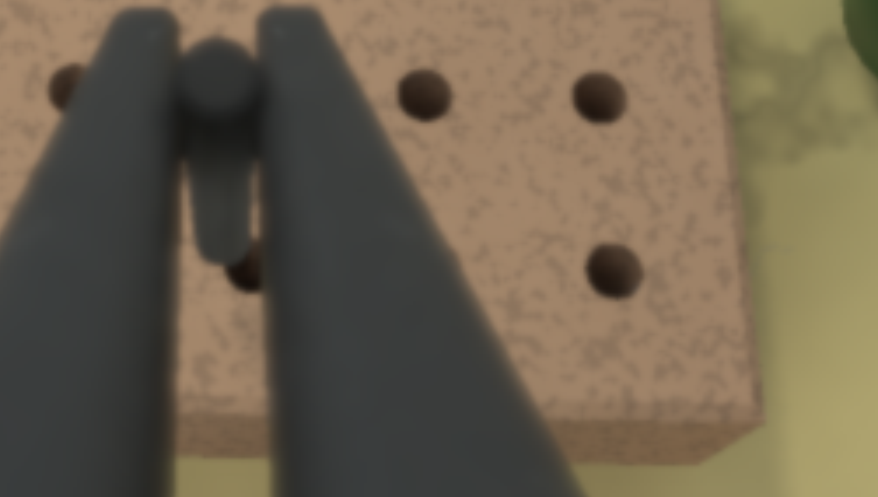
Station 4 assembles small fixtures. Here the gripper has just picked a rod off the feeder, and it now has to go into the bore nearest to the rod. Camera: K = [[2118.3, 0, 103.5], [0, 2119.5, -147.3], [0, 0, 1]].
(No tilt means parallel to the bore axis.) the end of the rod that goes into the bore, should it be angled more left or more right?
left
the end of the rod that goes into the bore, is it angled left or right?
right
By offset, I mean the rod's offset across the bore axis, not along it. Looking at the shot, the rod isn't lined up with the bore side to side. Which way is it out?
Left
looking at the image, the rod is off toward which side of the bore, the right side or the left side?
the left side
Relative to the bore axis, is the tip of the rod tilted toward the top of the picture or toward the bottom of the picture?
up
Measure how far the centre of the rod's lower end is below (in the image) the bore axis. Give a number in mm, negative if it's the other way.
1
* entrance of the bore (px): (251, 265)
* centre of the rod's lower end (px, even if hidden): (222, 238)
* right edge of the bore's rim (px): (281, 265)
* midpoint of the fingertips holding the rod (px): (218, 89)
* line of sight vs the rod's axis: 9°
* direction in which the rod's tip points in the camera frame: [0.06, 0.32, 0.94]
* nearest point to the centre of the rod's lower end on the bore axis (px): (260, 229)
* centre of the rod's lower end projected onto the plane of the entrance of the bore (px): (215, 273)
